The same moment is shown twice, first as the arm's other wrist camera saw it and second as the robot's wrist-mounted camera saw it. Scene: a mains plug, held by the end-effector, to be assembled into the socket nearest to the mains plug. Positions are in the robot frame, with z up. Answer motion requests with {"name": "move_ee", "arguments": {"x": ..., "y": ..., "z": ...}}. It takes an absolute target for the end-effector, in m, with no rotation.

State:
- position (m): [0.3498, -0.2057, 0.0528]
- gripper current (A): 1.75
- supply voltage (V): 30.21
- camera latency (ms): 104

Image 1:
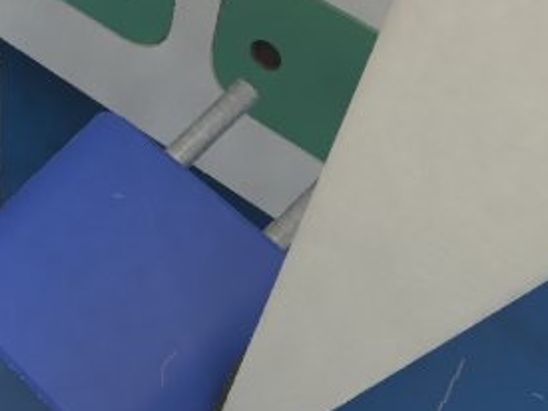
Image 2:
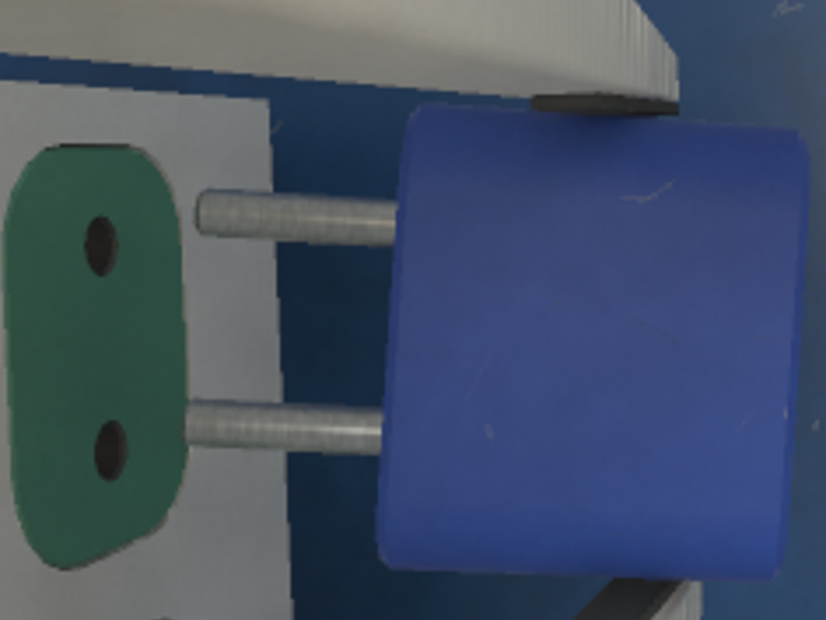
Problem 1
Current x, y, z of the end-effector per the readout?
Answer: [0.3498, -0.2057, 0.0528]
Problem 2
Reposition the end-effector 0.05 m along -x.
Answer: {"name": "move_ee", "arguments": {"x": 0.2998, "y": -0.2057, "z": 0.0528}}
